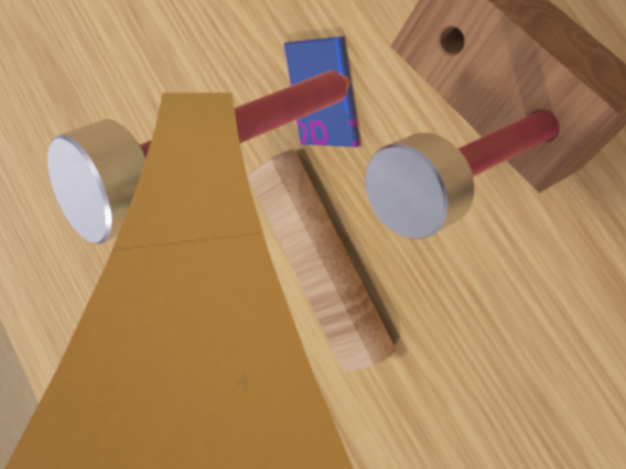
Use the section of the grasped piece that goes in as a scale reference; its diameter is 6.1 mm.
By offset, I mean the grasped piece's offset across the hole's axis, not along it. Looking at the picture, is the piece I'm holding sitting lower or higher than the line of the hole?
lower
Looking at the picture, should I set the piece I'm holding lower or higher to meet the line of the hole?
higher
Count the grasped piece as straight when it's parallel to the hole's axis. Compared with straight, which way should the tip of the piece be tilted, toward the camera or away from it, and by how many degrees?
Away from the camera, 1.7°
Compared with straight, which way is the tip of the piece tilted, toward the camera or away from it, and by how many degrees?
Toward the camera, 1.7°
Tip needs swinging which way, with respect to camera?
Away from the camera.
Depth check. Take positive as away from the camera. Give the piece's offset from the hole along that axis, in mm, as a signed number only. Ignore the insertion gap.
-2.7
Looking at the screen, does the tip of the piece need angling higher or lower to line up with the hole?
Lower
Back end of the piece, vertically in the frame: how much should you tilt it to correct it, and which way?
3.1°, up
